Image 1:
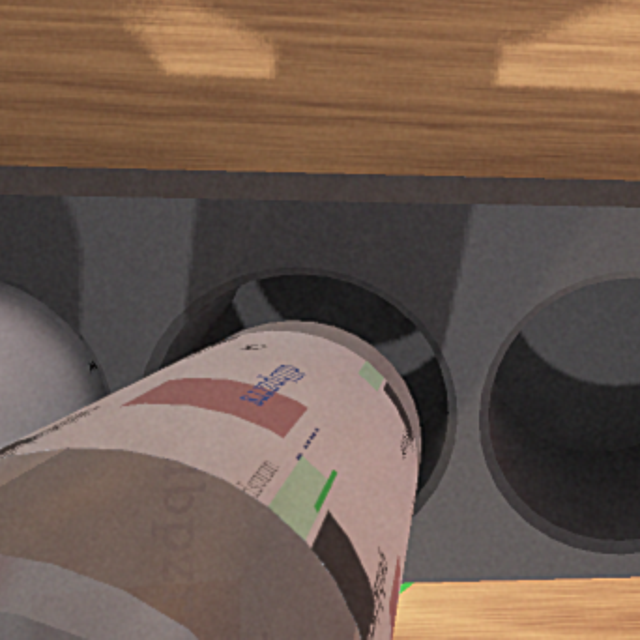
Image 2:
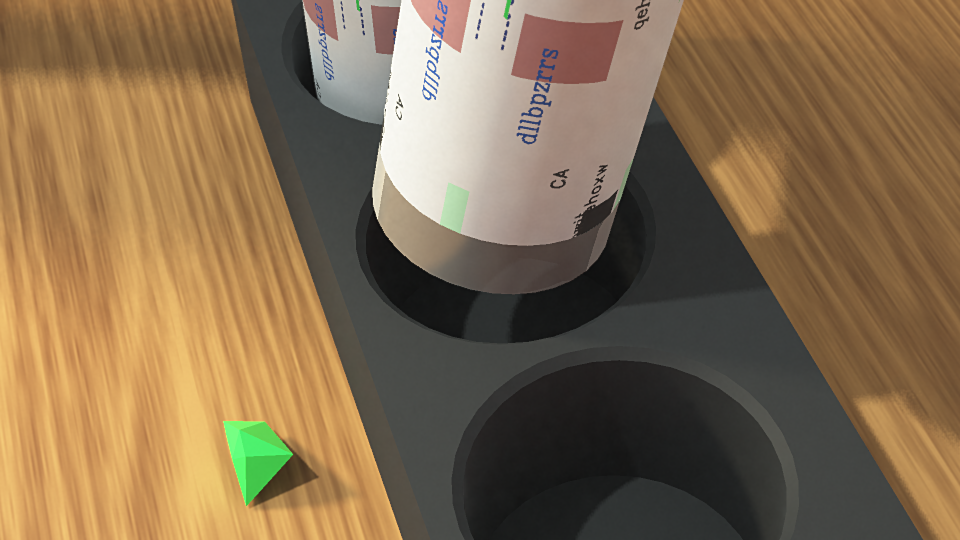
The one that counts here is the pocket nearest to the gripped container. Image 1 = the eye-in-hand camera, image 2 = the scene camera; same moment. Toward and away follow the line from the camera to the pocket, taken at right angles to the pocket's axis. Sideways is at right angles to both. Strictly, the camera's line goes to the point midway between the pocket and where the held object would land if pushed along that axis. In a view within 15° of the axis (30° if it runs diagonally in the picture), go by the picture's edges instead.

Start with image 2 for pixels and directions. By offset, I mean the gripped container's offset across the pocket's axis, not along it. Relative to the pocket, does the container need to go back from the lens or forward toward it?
Back from the lens, 1 mm.

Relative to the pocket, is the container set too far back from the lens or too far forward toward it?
Too far forward toward the lens, 1 mm.

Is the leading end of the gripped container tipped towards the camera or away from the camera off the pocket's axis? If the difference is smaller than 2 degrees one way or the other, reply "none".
none

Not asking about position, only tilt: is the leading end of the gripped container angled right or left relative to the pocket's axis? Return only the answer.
left

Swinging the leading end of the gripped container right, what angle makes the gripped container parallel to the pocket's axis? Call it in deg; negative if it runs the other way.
11
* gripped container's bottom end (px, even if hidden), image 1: (292, 447)
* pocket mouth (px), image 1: (300, 418)
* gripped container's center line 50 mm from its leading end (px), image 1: (207, 561)
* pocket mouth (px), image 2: (505, 228)
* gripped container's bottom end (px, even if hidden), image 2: (490, 210)
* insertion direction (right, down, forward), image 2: [0.04, 0.67, 0.74]
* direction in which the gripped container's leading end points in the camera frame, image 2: [-0.16, 0.67, 0.72]
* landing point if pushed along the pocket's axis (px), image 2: (491, 231)
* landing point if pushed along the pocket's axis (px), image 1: (300, 432)
